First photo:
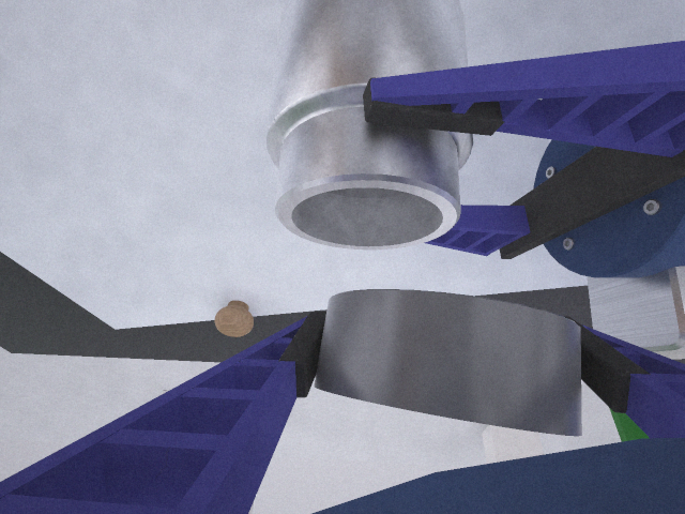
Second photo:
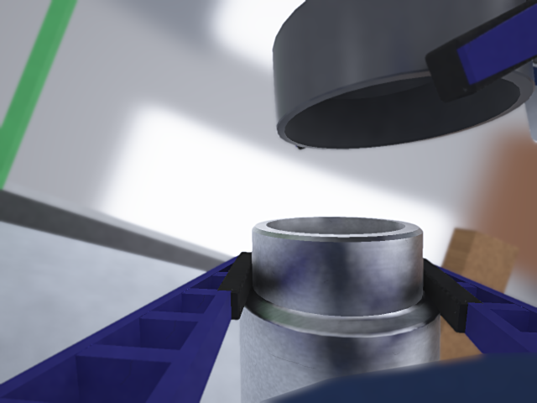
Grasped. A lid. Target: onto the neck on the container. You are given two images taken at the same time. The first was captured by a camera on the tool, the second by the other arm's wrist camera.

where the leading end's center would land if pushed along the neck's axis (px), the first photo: [439, 213]
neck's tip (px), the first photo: [366, 222]
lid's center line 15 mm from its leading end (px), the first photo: [438, 378]
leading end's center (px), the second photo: [387, 124]
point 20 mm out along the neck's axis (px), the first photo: [364, 287]

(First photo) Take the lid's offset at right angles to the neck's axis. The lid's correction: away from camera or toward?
Away from the camera.
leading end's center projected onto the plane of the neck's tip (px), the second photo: [386, 231]
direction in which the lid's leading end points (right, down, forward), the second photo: [0.05, 1.00, -0.06]
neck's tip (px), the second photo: [332, 223]
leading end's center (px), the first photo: [443, 318]

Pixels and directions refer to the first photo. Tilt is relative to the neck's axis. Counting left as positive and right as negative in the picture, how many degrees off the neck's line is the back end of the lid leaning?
7°
